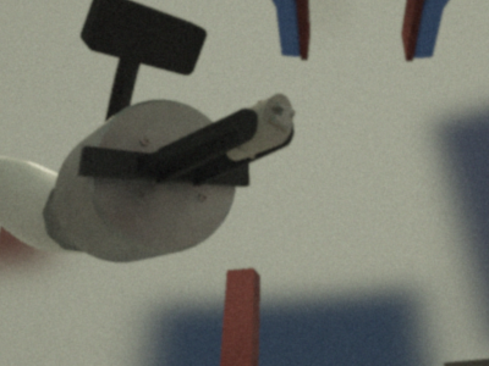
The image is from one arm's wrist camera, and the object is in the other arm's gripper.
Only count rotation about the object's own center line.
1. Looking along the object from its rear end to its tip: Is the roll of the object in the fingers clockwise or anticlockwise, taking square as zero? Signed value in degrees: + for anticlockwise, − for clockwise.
19.0
